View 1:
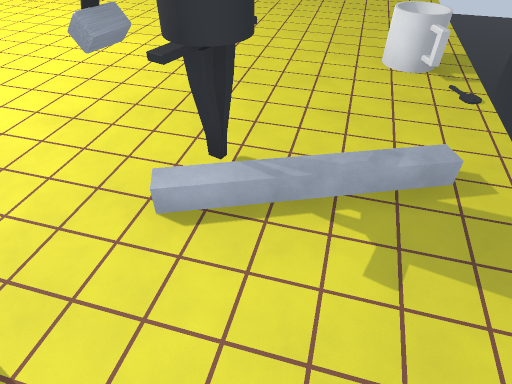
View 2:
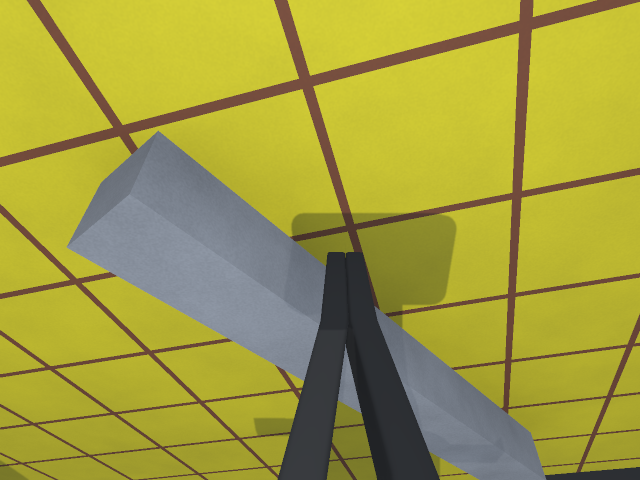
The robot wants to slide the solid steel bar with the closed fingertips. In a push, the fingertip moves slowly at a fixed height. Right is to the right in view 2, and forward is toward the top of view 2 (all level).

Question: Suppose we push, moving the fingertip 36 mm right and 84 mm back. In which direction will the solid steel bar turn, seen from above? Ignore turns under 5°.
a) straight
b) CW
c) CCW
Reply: a
